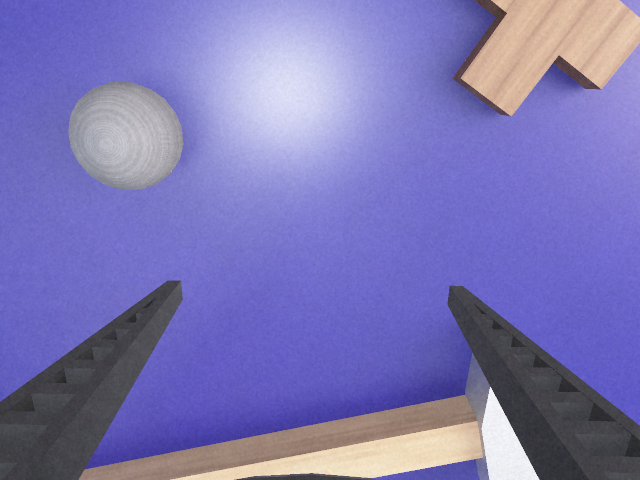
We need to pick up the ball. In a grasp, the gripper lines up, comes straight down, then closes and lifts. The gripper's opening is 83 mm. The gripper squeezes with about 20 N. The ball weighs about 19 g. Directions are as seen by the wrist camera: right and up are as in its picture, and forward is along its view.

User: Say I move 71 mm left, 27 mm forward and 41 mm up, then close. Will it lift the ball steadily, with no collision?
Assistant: No.

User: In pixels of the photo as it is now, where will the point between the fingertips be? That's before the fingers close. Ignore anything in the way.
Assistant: (125, 173)

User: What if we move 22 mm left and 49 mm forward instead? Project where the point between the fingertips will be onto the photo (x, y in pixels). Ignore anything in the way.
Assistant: (264, 278)

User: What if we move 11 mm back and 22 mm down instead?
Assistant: (315, 374)

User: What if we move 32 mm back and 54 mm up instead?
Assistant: (314, 81)

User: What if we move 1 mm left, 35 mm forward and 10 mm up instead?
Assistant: (314, 257)
